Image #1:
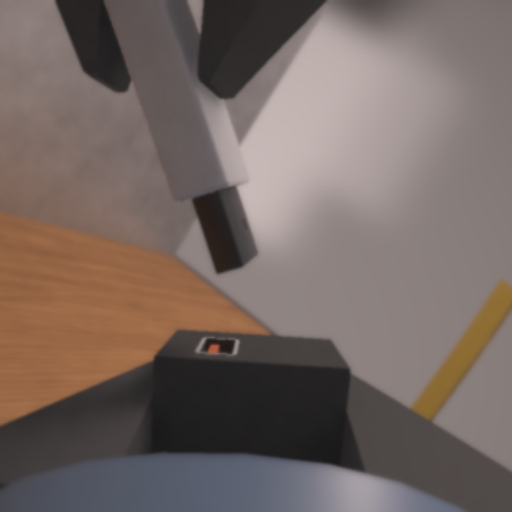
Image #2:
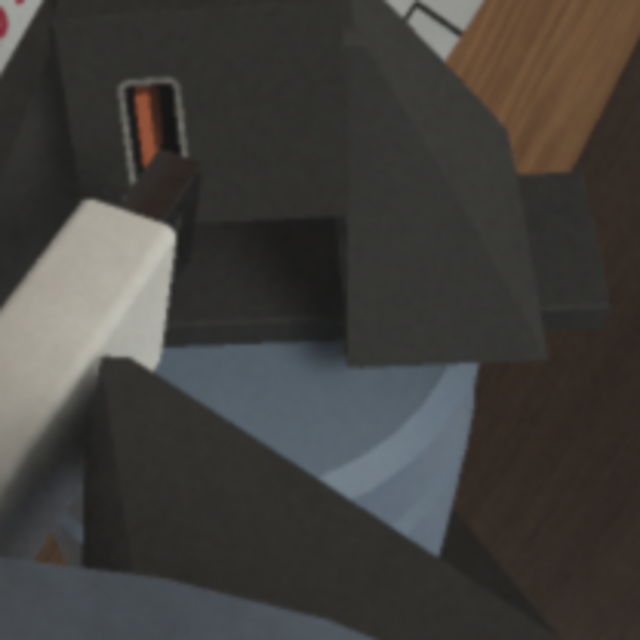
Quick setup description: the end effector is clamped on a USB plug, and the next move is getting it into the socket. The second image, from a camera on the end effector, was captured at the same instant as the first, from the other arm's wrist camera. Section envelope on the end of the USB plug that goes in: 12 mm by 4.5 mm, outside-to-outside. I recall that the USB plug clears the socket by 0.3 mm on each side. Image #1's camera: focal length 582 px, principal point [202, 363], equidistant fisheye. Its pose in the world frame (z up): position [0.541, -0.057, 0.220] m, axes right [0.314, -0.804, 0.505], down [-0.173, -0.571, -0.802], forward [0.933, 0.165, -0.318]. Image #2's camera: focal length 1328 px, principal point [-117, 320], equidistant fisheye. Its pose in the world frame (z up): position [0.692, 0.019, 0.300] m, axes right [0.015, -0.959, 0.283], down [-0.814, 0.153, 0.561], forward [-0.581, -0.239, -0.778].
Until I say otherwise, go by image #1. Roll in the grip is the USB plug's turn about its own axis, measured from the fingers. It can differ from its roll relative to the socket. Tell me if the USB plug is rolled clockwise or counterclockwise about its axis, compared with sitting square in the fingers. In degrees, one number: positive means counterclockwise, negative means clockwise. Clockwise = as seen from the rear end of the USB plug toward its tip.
3

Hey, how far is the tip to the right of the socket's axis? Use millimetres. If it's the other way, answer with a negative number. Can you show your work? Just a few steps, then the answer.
Tip at [238, 264], socket at [218, 345]
Gap along the axis ≈ 13.3 mm
Pushed straight in, it lands at [234, 346]
Its miss has a component of 15.7 px right
Scale that way ≈ 6.21 px/mm
Offset = 15.7 / 6.21 = 2.5 mm
Final answer: 2.5

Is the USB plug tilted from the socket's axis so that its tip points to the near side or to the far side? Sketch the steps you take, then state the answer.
If it were straight, the USB plug would be seen about 87° from end-on
It's seen about 84° from end-on
Its rear end leans 87 - 84 = 3° to the near side, so its tip points to the far side
Final answer: far side

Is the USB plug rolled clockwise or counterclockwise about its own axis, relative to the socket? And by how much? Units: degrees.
12 deg clockwise

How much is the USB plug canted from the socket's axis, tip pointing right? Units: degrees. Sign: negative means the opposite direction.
21

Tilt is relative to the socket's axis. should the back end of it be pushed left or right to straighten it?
right

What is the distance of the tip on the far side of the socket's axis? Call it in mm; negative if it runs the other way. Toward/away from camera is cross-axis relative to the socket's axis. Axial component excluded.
-0.2
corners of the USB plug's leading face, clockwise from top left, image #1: [215, 275], [234, 261], [259, 254], [243, 267]
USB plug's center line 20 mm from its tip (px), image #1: [198, 144]
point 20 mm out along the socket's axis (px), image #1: [224, 221]
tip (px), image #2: [175, 204]
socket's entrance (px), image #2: [155, 139]
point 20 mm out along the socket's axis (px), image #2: [145, 243]
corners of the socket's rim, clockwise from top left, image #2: [123, 85], [173, 82], [185, 190], [137, 193]
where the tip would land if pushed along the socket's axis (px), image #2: [179, 138]

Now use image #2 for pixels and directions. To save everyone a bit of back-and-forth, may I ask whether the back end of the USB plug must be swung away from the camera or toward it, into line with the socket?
Toward
